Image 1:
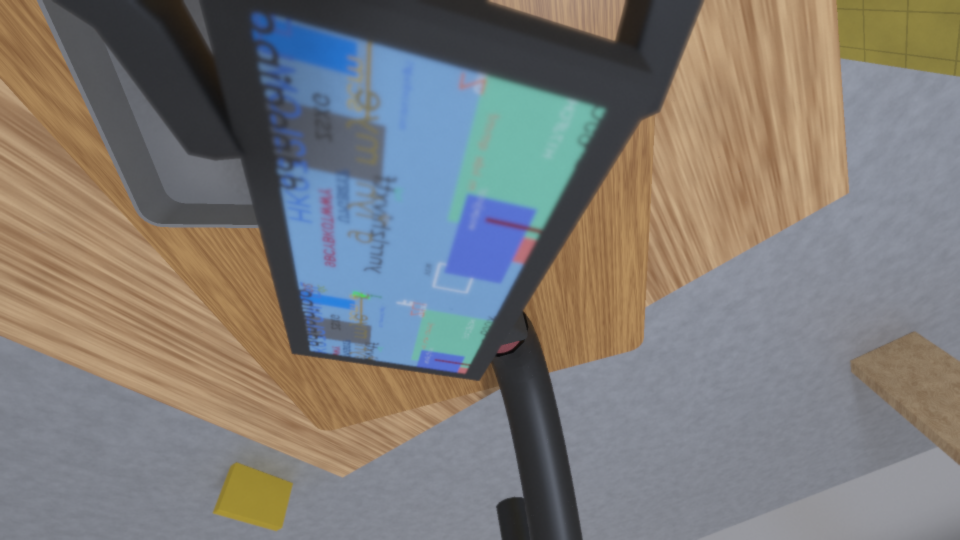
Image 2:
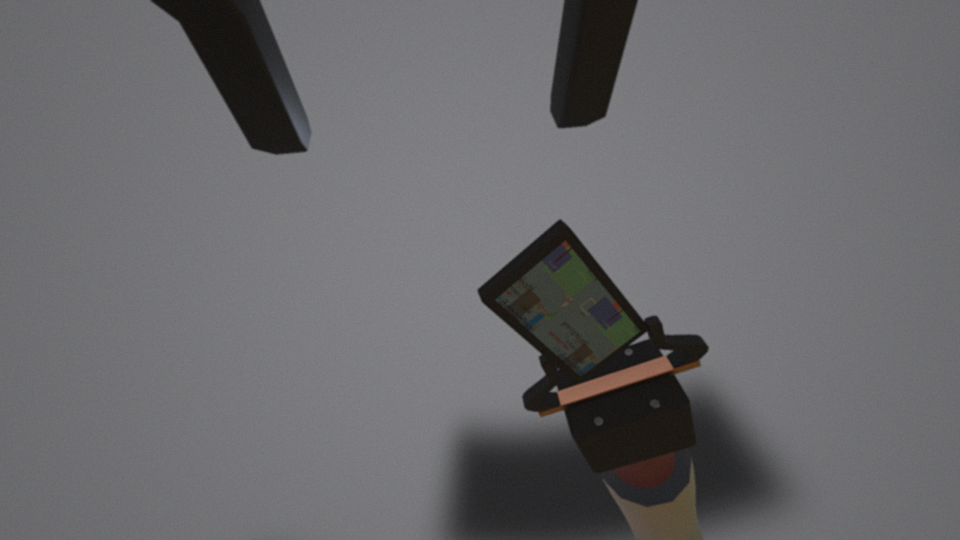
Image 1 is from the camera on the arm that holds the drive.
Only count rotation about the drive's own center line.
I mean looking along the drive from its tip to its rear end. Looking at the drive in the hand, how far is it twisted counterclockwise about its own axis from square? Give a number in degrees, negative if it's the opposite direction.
10.5
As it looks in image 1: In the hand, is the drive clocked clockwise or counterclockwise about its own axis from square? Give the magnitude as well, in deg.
clockwise, 10.5°
